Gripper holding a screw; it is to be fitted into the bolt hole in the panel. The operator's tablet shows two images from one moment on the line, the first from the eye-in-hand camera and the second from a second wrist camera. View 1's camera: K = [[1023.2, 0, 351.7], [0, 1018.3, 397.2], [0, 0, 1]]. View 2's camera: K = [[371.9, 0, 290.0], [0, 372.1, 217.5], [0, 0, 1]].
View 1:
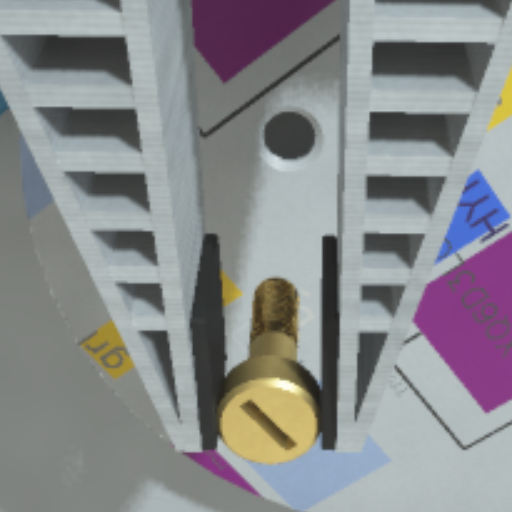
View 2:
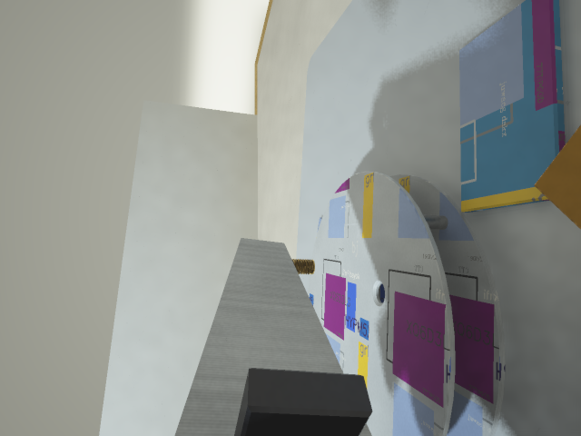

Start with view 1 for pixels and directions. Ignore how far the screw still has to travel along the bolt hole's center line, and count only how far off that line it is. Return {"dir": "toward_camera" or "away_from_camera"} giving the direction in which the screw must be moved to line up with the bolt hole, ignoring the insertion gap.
{"dir": "toward_camera"}
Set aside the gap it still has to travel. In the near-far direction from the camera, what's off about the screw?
It's too far from the camera.
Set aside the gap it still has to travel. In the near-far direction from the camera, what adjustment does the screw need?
Move it nearer the camera.
